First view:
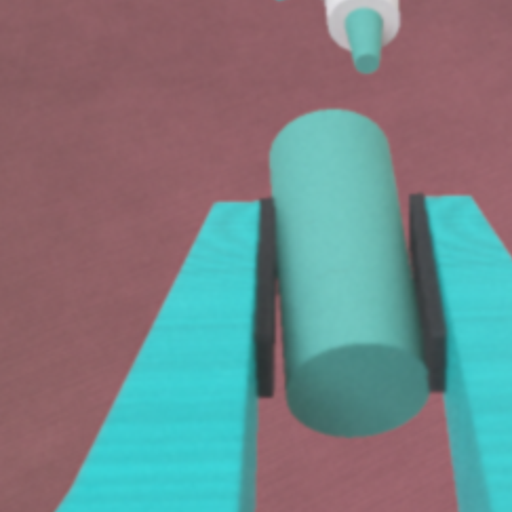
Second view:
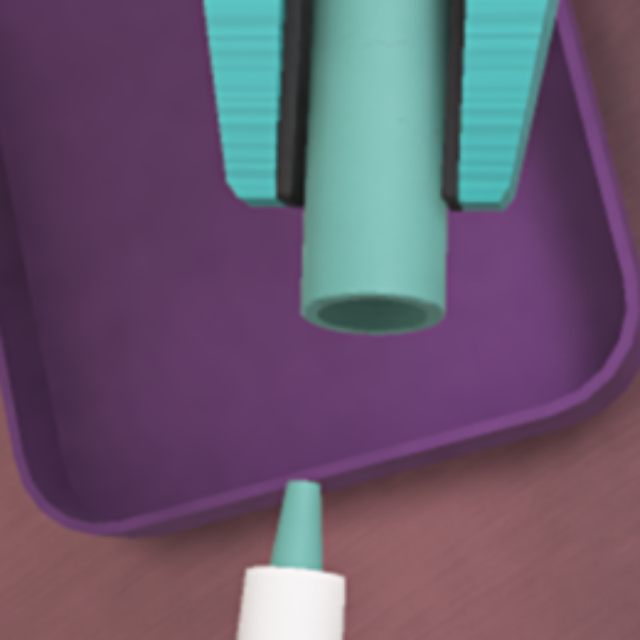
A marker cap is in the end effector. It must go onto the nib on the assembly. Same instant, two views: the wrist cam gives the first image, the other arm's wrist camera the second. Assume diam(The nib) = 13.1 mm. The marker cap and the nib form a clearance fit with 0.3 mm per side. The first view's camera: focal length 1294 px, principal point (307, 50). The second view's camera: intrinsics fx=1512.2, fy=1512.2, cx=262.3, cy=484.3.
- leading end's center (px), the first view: (329, 154)
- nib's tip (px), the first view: (367, 63)
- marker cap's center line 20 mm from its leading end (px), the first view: (341, 253)
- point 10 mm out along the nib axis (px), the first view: (370, 103)
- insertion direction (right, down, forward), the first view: [-0.01, -0.60, 0.80]
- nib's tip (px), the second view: (303, 484)
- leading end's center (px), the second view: (372, 315)
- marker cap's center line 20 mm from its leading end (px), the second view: (377, 159)
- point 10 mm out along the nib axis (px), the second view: (311, 403)
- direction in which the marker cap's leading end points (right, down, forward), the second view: [-0.04, 0.99, -0.17]
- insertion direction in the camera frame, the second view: [-0.09, 0.98, -0.16]
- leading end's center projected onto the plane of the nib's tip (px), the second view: (358, 487)
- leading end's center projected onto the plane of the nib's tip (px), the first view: (325, 66)

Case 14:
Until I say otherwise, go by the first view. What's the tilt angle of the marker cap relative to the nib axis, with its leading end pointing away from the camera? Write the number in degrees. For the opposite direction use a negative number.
0

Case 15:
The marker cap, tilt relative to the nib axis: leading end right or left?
left
